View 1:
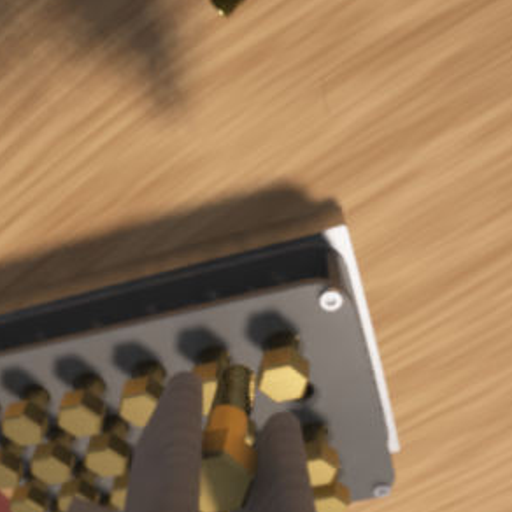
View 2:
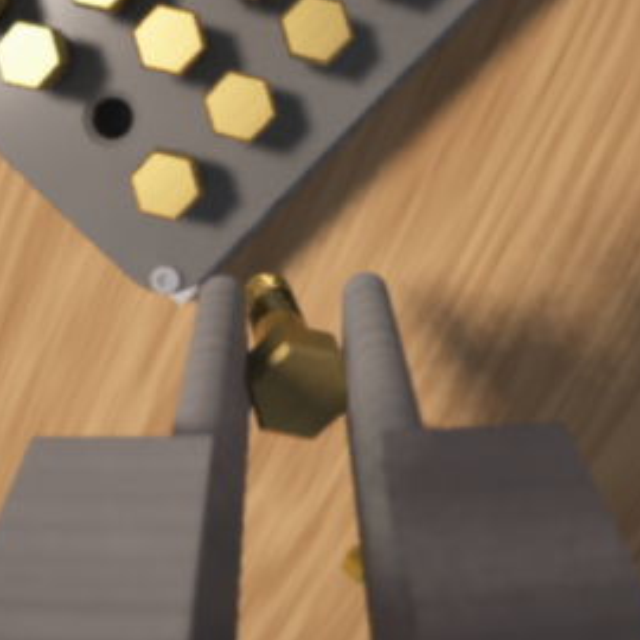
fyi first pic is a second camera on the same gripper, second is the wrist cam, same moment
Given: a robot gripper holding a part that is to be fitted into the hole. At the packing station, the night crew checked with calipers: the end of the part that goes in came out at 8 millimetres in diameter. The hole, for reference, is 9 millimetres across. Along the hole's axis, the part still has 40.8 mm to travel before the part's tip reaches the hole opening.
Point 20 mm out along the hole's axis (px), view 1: [300, 442]

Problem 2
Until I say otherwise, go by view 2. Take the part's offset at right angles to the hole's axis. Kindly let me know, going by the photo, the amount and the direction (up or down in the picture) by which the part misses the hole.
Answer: Down, 28.1 mm

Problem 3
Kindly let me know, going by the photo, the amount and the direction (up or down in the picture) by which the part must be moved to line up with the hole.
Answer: Up, 28.1 mm
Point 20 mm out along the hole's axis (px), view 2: [89, 119]
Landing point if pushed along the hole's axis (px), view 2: [272, 253]
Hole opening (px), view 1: [299, 393]

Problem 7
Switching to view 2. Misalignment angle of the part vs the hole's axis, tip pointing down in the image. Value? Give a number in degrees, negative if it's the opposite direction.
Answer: -9

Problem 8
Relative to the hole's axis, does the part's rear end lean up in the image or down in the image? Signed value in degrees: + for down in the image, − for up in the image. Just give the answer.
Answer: +9
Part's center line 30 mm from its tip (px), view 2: [294, 376]
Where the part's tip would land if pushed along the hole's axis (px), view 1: [247, 275]
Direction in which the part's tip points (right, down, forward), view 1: [0.14, -0.38, 0.92]

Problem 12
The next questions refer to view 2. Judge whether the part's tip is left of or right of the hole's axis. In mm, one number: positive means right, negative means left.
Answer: +32.9

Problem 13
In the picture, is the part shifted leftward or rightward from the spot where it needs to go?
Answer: It's shifted rightward.
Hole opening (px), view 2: [111, 118]
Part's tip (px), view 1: [237, 379]
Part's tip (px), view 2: [267, 294]
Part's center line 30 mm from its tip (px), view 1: [217, 465]

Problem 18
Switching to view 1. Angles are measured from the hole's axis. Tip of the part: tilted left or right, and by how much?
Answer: Right by 3°
